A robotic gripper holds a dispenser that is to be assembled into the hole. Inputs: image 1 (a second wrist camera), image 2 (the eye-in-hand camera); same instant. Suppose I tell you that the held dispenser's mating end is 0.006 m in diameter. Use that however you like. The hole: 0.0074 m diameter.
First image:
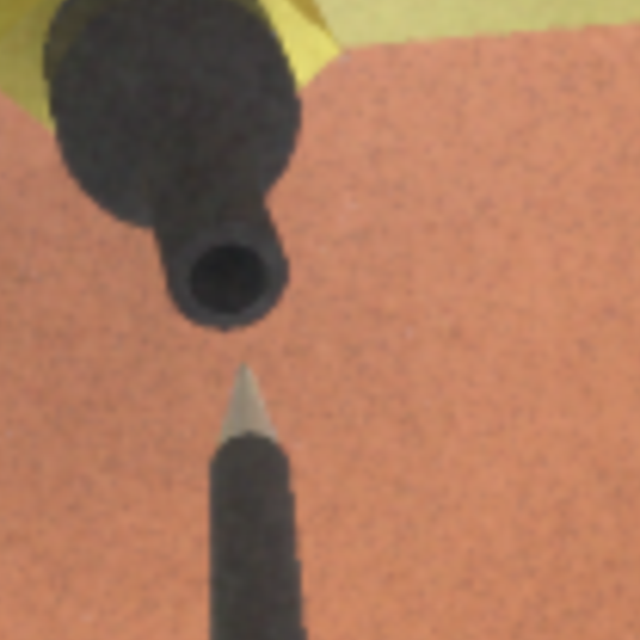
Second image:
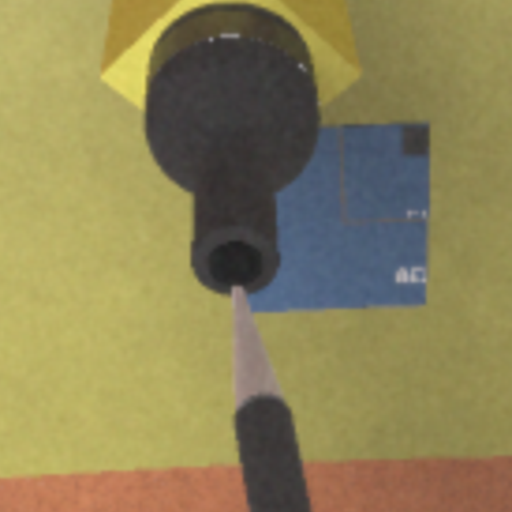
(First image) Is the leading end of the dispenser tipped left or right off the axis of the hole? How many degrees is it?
5 degrees right
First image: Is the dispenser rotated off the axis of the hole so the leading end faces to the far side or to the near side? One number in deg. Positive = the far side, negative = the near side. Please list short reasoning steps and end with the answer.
Leading end at (244, 370)
30 mm back along its center line: (252, 527)
If it were straight, that would be at (302, 572)
The difference has a component of 52.2 px to the near side
At about 10.39 px/mm, that's 52.2 / 10.39 = 5.0 mm
Its rear end leans asin(5.0 / 30) = 10° that way, so its leading end points to the far side
So: 10
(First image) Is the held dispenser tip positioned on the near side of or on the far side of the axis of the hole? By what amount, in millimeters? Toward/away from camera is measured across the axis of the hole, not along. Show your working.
The first image: leading end at (244, 370), hole at (228, 279)
The second image: leading end at (237, 288), hole at (235, 264)
Let g be the gap along the axis, d the offset away from the first image's camera, and s the offset to the right in the first image
s ≈ -1.0 mm
In the first image it looks 8.1 mm out along the axis: 0.5 g + 0.87 d = 8.1
In the second image it looks 3.0 mm out along the axis: 0.59 g - 0.78 d + 0.2 s = 3.0
Solving: g = 10.1 mm, d = 3.5 mm
So: 3.5 mm to the far side
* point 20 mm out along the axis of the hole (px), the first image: (263, 393)
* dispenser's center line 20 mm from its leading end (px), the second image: (262, 415)
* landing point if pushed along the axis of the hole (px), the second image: (236, 241)
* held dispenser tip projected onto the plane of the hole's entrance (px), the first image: (227, 313)
